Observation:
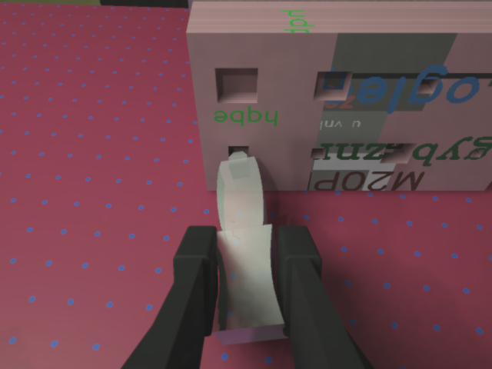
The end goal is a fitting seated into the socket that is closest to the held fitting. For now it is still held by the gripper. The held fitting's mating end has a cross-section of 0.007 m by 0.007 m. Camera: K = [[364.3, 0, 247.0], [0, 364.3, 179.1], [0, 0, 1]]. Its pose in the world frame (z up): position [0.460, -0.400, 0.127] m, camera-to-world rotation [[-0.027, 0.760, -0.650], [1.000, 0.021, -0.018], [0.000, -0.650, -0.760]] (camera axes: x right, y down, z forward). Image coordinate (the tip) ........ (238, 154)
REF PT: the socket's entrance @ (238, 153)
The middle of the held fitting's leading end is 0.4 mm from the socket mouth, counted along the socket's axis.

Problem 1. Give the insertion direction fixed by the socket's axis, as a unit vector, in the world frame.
[-1.00, -0.03, 0.00]

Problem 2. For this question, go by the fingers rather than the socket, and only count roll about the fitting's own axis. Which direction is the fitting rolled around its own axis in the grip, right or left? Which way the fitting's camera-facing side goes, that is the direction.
Left

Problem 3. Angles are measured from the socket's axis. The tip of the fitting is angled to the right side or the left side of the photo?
It is angled to the left side.

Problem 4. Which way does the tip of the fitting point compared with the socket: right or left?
Left

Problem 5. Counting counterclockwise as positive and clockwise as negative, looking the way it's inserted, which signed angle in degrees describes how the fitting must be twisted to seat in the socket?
-9°

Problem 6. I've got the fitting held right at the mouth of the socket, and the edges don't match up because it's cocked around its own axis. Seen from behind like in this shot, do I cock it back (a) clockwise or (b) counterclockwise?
a

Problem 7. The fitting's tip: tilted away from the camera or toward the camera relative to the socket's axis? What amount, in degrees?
Toward, 4°

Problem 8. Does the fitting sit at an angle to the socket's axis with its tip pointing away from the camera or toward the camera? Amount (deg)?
Toward, 4°

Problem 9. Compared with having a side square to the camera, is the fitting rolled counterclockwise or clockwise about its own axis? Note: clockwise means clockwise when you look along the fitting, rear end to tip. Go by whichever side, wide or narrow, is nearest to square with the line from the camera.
Counterclockwise

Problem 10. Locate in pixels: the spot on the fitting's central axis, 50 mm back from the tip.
(247, 276)

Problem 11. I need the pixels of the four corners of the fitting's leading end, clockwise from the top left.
(233, 152), (242, 151), (244, 156), (235, 158)

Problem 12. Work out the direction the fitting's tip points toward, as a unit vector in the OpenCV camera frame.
[-0.07, -0.80, 0.59]

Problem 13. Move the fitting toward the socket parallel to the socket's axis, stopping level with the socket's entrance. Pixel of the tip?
(238, 154)
